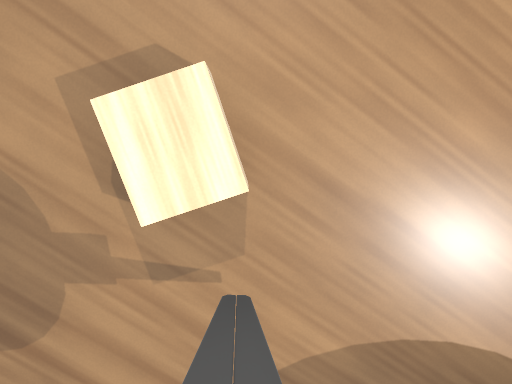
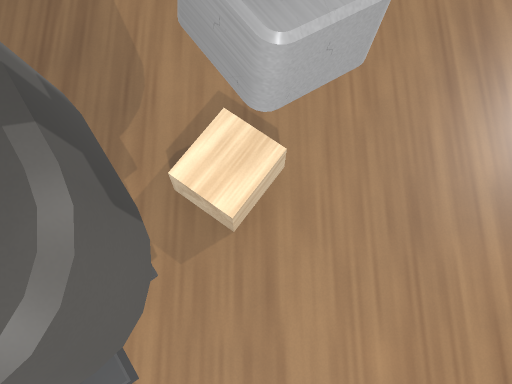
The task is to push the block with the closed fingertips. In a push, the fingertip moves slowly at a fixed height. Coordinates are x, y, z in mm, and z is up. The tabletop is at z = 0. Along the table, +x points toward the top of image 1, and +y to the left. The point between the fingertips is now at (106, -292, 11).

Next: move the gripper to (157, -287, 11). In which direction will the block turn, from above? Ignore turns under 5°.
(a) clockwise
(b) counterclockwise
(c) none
b
